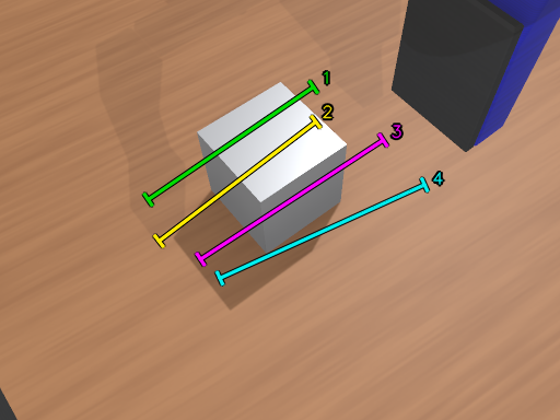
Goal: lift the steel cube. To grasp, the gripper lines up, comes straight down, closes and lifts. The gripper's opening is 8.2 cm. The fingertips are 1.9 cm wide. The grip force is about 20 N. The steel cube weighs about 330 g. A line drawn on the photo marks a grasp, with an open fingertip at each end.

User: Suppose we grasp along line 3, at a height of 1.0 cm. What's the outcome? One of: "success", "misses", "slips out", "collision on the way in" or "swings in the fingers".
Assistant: success
